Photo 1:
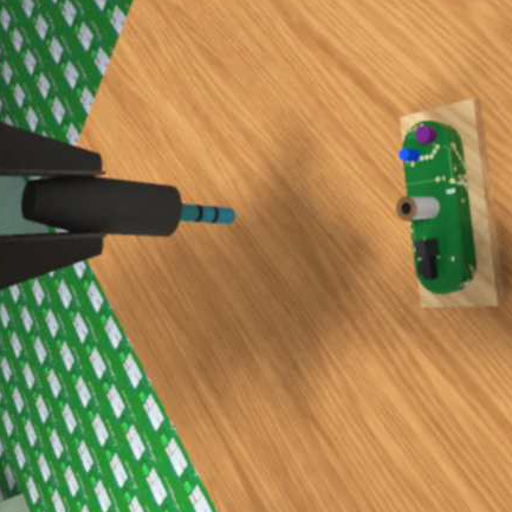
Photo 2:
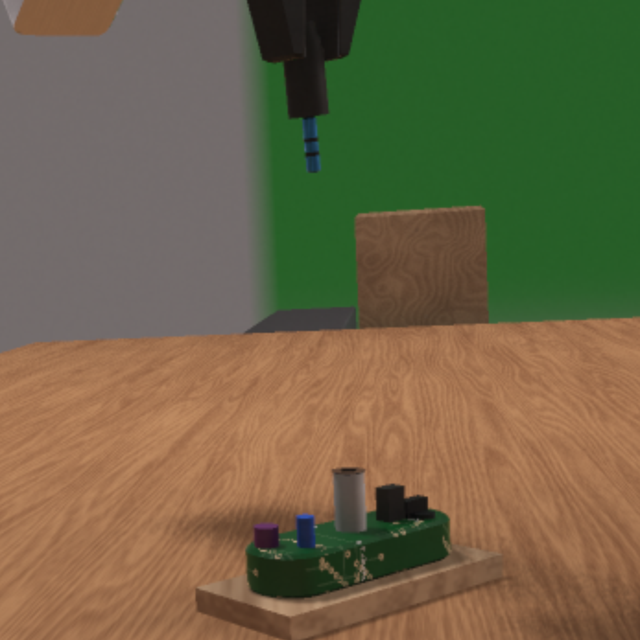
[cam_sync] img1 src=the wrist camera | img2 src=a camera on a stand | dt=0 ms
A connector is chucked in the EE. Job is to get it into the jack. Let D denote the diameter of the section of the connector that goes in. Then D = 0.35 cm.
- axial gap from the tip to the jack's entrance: 75.1 mm
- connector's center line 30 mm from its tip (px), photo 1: (76, 203)
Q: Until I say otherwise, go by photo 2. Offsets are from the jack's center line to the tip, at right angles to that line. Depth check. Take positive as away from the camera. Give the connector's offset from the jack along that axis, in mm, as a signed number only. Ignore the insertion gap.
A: +6.1
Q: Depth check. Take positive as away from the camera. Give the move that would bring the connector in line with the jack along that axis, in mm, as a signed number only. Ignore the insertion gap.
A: -6.1
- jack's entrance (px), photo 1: (406, 208)
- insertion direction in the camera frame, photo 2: [0.06, 0.99, 0.09]
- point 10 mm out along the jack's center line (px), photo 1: (388, 209)
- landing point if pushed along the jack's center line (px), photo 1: (426, 207)
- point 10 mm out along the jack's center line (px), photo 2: (346, 431)
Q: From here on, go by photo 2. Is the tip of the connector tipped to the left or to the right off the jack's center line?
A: right
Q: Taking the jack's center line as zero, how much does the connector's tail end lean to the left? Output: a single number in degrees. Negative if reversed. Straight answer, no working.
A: 3
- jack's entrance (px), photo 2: (348, 470)
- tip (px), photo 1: (232, 216)
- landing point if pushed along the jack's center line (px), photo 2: (326, 466)
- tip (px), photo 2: (314, 172)
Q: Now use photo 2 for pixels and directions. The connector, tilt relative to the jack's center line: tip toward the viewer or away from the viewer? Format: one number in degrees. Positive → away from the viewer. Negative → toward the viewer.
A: 7
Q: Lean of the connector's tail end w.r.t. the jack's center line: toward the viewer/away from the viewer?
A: toward
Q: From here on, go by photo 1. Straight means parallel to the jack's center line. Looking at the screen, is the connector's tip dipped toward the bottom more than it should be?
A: Yes
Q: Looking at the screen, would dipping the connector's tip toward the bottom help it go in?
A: No
